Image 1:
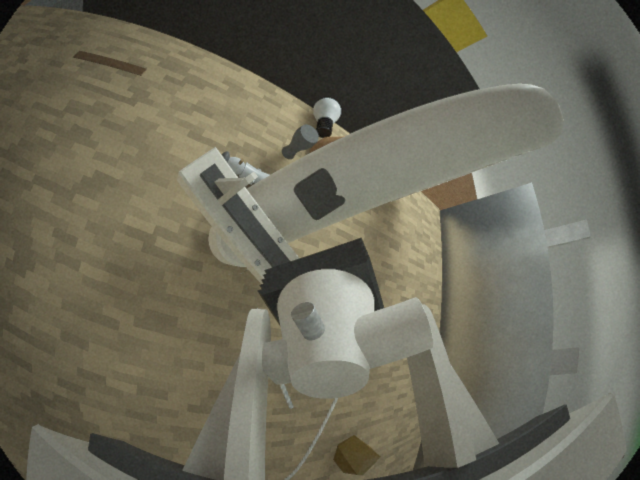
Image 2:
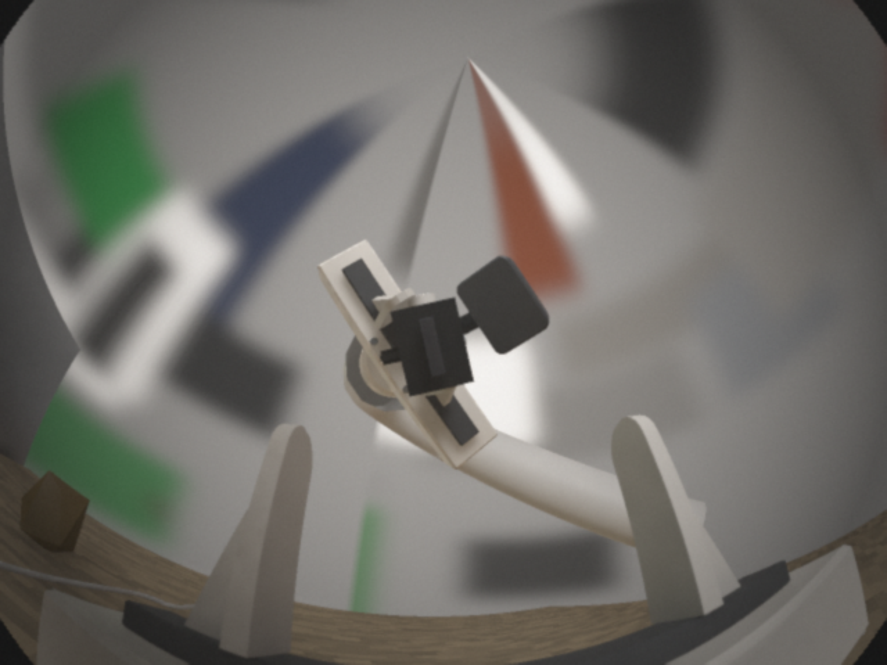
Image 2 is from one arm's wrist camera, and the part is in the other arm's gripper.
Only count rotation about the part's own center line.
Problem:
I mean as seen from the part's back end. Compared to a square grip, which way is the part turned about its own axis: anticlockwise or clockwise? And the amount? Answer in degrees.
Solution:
21° anticlockwise
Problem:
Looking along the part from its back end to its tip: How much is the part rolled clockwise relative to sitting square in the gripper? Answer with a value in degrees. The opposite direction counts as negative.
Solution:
-21
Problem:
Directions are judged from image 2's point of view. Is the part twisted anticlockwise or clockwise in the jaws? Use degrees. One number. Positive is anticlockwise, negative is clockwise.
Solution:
-21
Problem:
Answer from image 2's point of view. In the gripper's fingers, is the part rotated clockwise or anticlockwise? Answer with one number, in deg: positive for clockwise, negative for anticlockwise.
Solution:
+21
